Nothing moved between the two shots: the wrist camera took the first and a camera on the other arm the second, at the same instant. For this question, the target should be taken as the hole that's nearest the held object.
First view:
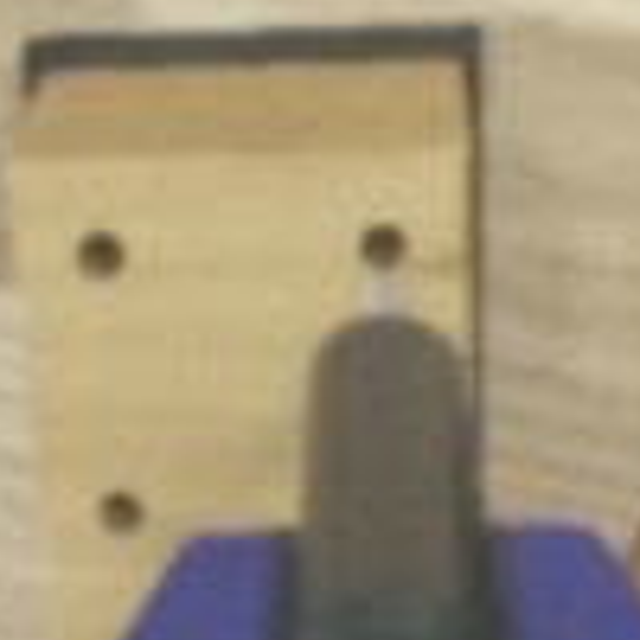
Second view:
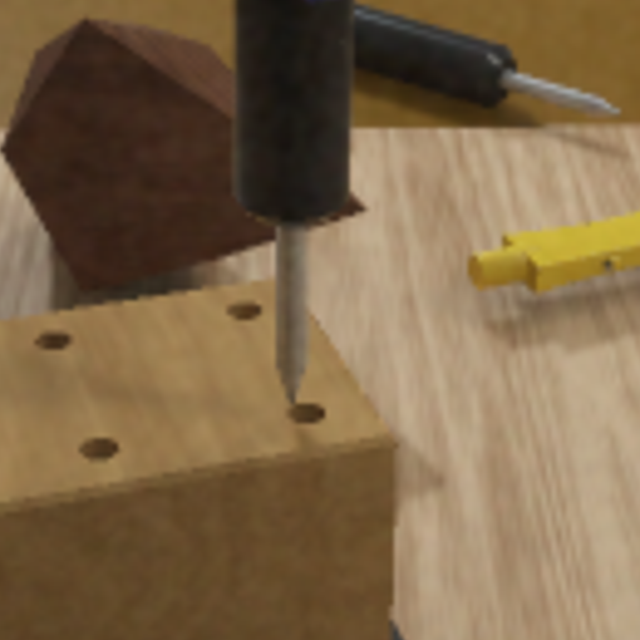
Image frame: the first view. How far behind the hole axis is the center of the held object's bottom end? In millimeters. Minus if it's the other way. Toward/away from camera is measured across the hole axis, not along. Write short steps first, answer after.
The first view: leading end at [384, 274], hole at [383, 247]
The second view: leading end at [291, 404], hole at [306, 413]
Let g be the gap along the axis, d the offset away from the first view's camera, and s the offset to the right in the first view
s ≈ 0.0 mm
In the first view it looks 2.2 mm out along the axis: 0.31 g + 0.95 d = 2.2
In the second view it looks 1.0 mm out along the axis: 0.84 g - 0.17 d - 0.52 s = 1.0
Solving: g = 1.6 mm, d = 1.8 mm
=> +1.8

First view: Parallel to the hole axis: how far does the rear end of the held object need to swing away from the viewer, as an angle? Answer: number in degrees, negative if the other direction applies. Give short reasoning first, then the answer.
If it were straight, the held object would be seen about 19° from end-on
It's seen about 19° from end-on
Its rear end leans 19 - 19 = 0°
=> 0

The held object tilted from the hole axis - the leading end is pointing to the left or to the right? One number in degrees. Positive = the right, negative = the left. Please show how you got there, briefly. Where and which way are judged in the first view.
Leading end at [384, 274]
50 mm back along its center line: [389, 519]
If it were straight, that would be at [389, 519]
The difference has a component of 0.0 px to the right
At about 14.96 px/mm, that's 0.0 / 14.96 = 0.0 mm
Its rear end leans asin(0.0 / 50) = 0° that way
=> 0
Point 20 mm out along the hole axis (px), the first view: [385, 329]
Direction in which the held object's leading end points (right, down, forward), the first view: [0.02, -0.46, 0.89]
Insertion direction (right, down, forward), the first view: [0.02, -0.46, 0.89]
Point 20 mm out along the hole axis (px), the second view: [307, 259]
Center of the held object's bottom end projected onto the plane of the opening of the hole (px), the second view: [291, 416]
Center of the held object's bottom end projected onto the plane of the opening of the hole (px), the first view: [384, 268]

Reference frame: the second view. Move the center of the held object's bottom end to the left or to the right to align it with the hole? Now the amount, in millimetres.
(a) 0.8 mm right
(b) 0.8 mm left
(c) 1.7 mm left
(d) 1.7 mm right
d
